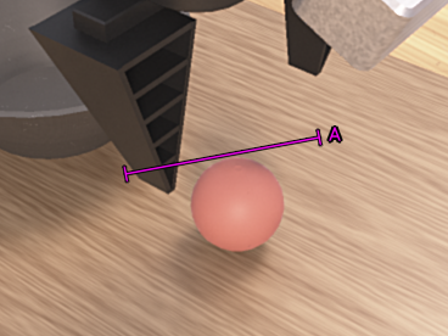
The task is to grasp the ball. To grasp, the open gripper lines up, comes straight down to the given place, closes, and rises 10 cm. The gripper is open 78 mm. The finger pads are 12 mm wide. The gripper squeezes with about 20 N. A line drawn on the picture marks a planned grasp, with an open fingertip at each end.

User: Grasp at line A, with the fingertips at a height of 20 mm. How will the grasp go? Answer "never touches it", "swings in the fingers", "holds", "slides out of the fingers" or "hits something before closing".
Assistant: never touches it
